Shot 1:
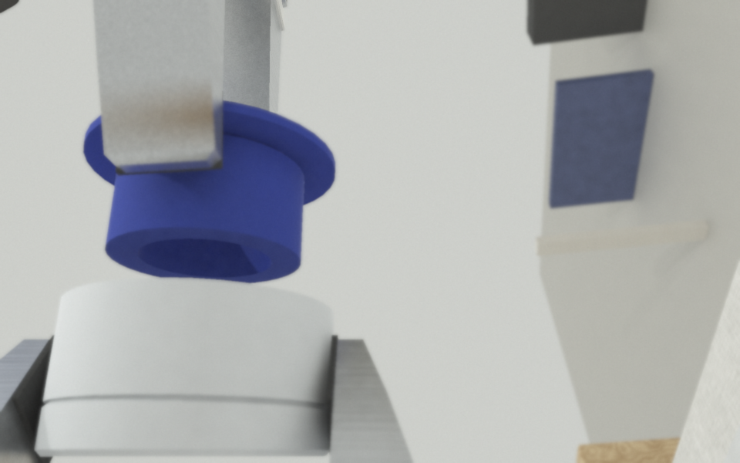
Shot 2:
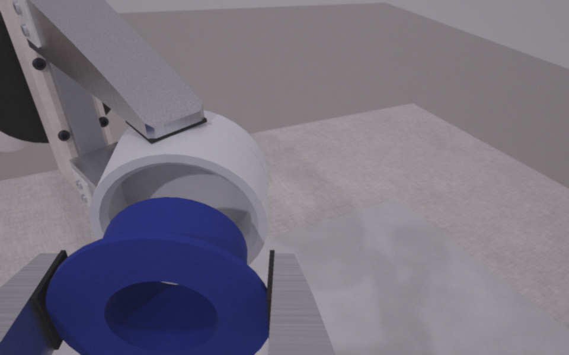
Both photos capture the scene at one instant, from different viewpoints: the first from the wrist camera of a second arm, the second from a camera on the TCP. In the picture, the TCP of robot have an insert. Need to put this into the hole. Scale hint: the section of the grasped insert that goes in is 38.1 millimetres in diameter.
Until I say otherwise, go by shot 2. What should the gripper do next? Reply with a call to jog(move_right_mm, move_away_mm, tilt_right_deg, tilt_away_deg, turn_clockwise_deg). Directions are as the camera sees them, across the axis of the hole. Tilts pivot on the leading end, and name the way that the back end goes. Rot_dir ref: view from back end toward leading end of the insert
jog(-0.6, 1.0, 0, 0, 0)

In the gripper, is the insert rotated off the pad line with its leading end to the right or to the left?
Left
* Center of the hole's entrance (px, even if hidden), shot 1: [204, 312]
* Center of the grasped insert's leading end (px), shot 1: [206, 259]
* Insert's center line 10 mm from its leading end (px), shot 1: [210, 213]
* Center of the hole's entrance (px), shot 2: [180, 226]
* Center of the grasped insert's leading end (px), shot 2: [176, 252]
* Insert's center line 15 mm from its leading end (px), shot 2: [167, 296]
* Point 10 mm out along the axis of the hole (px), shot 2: [174, 251]
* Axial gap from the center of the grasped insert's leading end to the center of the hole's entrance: 11.0 mm
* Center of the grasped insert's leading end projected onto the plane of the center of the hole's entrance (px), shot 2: [182, 224]
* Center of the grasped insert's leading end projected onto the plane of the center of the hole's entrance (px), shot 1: [201, 313]

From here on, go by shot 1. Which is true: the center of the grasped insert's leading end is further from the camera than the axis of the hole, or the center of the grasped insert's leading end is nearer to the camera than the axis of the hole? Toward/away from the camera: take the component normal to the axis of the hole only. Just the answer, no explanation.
Further

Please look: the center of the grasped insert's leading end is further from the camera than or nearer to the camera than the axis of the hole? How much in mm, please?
1.0 mm further
